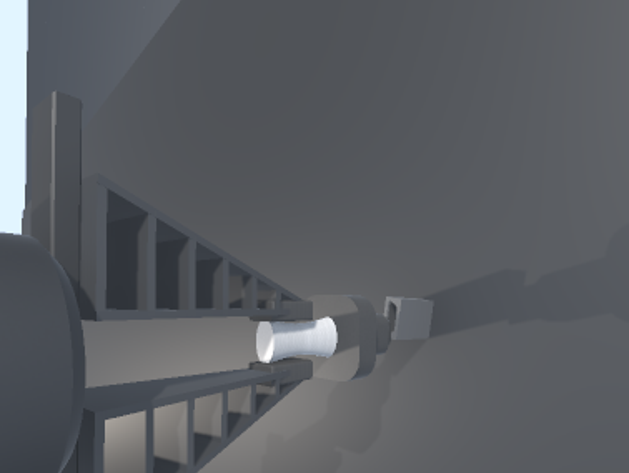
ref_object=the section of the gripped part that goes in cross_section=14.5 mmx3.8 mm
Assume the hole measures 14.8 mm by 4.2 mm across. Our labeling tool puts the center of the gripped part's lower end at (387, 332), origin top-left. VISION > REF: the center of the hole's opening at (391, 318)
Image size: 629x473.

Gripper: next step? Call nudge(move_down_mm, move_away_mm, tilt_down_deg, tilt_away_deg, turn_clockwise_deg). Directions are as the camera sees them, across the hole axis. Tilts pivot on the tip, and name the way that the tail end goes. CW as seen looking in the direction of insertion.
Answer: nudge(-6.9, -1.4, -1, 0, 8)
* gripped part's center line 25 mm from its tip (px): (353, 335)
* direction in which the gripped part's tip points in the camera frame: [0.72, 0.01, 0.69]
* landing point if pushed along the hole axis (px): (388, 332)
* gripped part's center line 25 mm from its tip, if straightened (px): (352, 333)
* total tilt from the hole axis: 1.4 degrees
